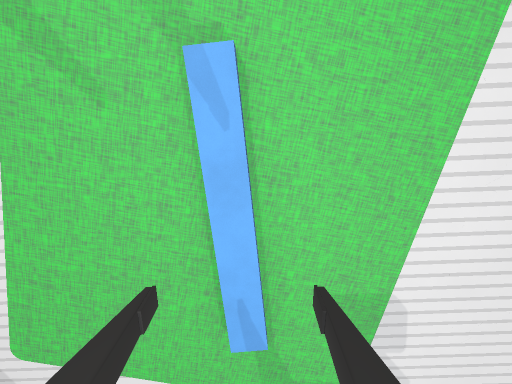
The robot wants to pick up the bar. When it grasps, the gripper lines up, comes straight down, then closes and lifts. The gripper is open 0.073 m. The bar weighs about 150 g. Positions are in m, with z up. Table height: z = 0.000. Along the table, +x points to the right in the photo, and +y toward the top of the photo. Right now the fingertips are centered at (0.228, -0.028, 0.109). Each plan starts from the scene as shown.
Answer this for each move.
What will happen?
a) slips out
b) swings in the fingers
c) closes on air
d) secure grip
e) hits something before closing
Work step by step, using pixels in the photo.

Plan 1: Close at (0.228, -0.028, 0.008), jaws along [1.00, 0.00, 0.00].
Open fingertips: (199, 216) and (288, 216)
Their height above the table: 0.008 m
Way in: clear.
The fingers overlap it by 0.011 m from their tips.
Width at the pads: 0.034 m
Once gripped, the pads press on it head-on.
Weight: about 150 g
Center of mass: (232, 218), 0.001 m horizontally from the middle of where it's gripped
The pads can hold that.
Answer: d

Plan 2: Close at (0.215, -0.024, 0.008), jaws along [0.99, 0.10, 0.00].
Open fingertips: (184, 215) and (272, 207)
Their height above the table: 0.008 m
Way in: clear.
The fingers overlap it by 0.011 m from their tips.
Width at the pads: 0.033 m
Once gripped, the pads press on it head-on.
Weight: about 150 g
Center of mass: (232, 218), 0.006 m horizontally from the middle of where it's gripped
The pads can hold that.
Answer: d

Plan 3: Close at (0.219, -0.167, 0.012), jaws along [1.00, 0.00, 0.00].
Open fingertips: (198, 354) and (275, 354)
Their height above the table: 0.012 m
Way in: clear.
Between the pads: nothing. They close 0.003 m to the side of it.
Answer: c

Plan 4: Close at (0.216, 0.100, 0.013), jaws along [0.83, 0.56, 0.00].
Open fingertips: (181, 74) and (268, 7)
Their height above the table: 0.013 m
Way in: clear.
The fingers overlap it by 0.005 m from their tips.
They meet a corner or a slope.
That's too steep for friction to hold.
Answer: a

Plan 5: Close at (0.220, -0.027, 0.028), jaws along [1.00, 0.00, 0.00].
Open fingertips: (185, 224) and (281, 224)
Their height above the table: 0.028 m
Way in: clear.
Between the pads: nothing. They close 0.009 m short of it.
Answer: c

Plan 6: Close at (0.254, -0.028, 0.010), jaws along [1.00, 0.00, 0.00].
Open fingertips: (231, 217) and (320, 217)
Their height above the table: 0.010 m
Way in: a finger hits the bar at (230, 227).
Answer: e
